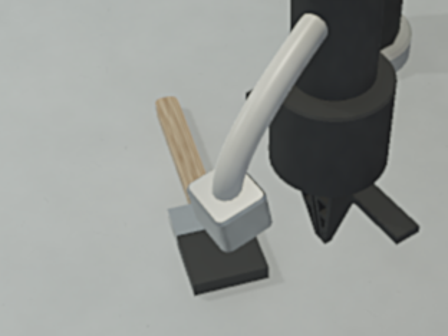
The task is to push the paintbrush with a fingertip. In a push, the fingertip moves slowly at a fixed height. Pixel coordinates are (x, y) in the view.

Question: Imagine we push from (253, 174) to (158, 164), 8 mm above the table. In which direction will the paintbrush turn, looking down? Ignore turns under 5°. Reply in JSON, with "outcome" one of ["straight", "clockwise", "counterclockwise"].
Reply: {"outcome": "counterclockwise"}
